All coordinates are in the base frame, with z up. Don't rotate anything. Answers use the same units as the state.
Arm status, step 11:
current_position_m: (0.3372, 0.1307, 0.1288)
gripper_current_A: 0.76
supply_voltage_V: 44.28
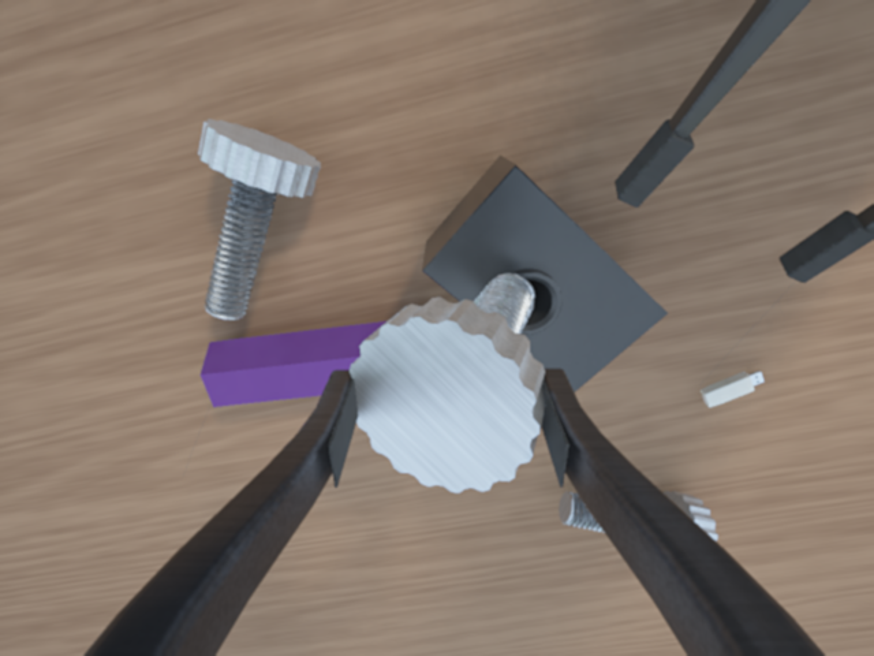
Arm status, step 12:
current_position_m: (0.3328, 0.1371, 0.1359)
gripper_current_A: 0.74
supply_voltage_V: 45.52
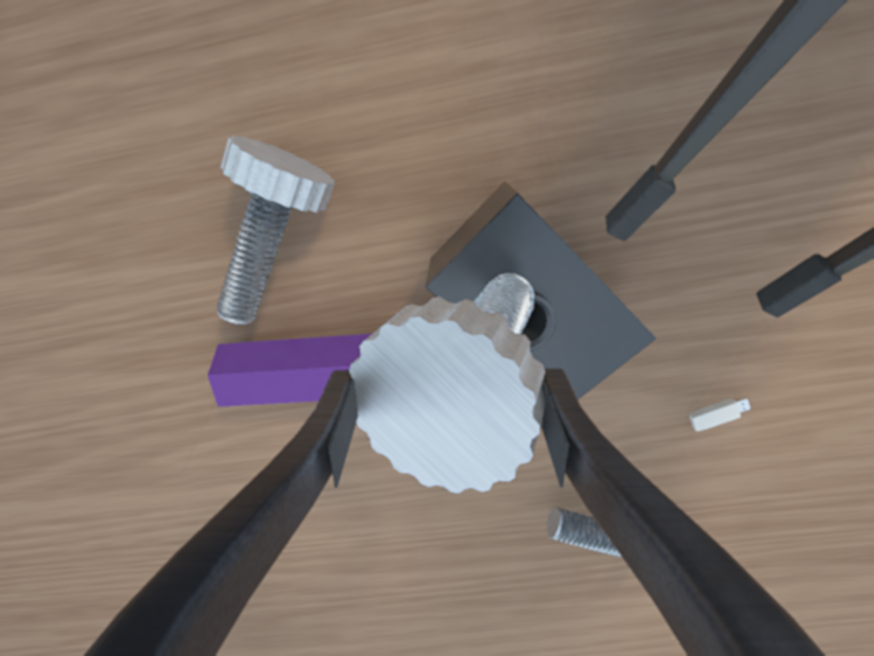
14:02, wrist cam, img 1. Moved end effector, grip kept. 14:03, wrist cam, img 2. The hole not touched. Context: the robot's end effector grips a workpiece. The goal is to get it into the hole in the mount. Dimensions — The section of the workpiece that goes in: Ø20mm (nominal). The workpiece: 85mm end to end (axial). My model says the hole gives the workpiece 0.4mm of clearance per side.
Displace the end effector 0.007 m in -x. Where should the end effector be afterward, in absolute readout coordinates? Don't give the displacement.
(0.3258, 0.1371, 0.1359)

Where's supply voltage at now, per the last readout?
45.52 V
